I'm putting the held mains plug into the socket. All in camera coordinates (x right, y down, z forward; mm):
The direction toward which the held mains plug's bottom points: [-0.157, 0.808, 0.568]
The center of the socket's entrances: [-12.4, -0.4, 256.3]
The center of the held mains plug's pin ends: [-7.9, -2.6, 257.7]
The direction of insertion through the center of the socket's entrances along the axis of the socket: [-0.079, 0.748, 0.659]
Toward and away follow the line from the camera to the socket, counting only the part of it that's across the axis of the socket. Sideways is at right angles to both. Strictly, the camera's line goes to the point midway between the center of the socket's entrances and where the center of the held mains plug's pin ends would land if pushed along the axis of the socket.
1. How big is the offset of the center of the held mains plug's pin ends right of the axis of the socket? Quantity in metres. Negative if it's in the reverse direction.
0.0043
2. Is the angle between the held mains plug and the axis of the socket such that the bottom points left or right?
Left
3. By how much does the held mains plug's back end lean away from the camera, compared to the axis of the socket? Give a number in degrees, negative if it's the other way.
6
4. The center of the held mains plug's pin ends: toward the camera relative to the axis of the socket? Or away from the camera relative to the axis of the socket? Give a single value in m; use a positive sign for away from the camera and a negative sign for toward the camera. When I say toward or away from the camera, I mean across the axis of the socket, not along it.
0.0026
